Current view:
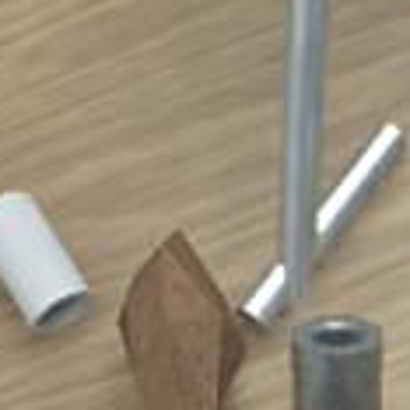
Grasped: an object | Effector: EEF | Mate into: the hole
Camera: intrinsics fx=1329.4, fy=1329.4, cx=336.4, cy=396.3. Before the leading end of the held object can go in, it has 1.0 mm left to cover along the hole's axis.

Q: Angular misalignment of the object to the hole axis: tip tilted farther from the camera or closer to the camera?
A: Closer

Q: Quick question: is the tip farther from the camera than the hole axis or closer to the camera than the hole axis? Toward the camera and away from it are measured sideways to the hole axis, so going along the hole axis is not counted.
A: Farther

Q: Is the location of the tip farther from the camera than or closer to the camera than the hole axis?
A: Farther

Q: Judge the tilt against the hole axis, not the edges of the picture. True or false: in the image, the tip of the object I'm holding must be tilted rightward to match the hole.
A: True
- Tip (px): (295, 310)
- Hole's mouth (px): (337, 334)
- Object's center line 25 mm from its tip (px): (308, 14)
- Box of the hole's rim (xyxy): [313, 323, 361, 344]
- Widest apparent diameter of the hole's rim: 49 px
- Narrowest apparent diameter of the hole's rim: 21 px
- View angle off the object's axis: 69.9 deg
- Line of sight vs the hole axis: 64.4 deg
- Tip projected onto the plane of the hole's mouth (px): (295, 320)
